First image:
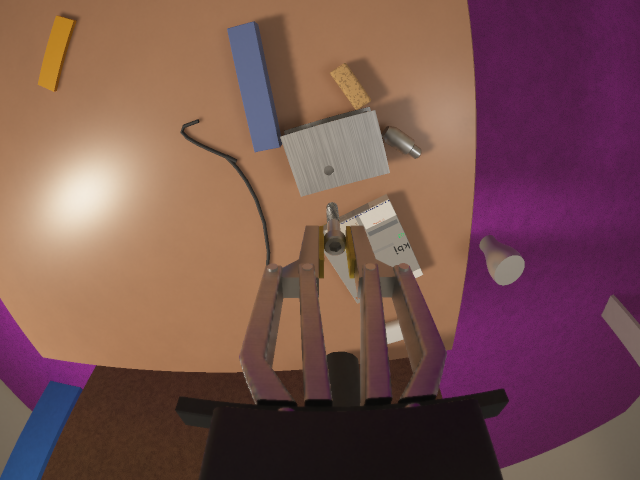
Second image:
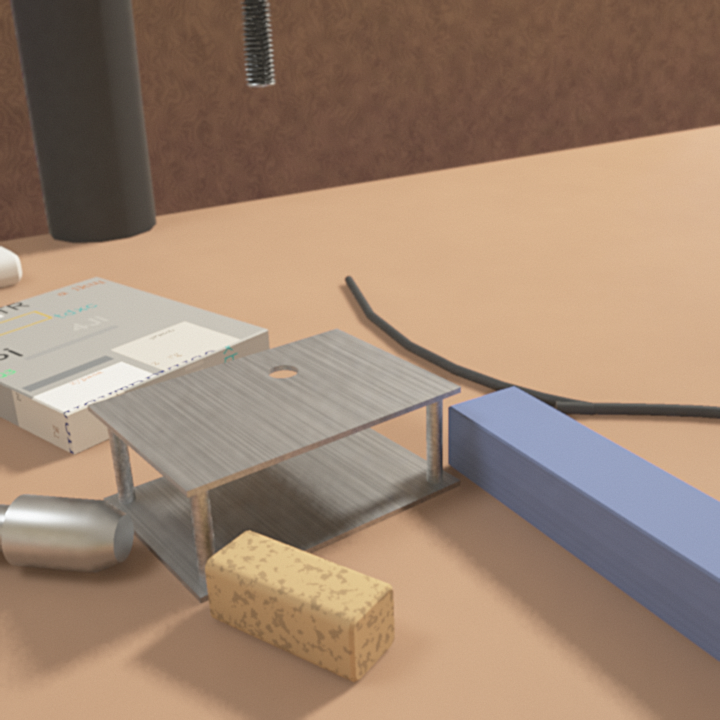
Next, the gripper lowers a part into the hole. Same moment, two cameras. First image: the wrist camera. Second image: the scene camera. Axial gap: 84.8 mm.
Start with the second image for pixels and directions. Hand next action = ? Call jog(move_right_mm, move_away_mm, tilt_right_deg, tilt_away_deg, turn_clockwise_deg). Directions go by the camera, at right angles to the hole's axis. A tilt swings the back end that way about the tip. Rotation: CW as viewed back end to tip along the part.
jog(0.0, -0.2, 0, 0, 0)
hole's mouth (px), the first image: (328, 170)
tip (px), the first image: (332, 207)
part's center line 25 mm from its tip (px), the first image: (333, 223)
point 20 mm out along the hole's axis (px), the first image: (329, 177)
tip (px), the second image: (260, 84)
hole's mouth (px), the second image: (282, 371)
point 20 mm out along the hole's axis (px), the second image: (278, 310)
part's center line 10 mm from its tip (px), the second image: (258, 45)
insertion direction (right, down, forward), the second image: [0.04, 0.92, 0.40]
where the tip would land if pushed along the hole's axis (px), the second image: (282, 371)
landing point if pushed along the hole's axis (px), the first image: (328, 170)
